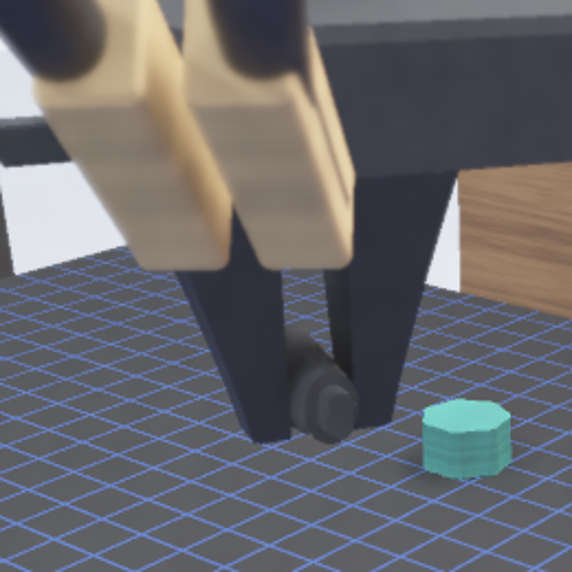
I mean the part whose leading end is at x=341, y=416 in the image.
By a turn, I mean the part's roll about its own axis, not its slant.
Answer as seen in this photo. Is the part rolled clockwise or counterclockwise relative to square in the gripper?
clockwise
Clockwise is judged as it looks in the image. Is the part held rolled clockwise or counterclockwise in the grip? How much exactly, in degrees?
8° clockwise
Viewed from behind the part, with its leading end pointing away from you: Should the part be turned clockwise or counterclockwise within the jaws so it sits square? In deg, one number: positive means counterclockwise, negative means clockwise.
-8
